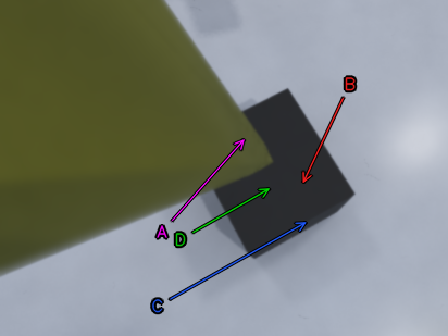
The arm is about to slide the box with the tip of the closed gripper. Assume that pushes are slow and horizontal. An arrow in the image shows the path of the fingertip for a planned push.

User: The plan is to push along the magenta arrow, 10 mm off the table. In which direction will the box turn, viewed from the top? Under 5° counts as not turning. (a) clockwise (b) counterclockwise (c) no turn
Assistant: a
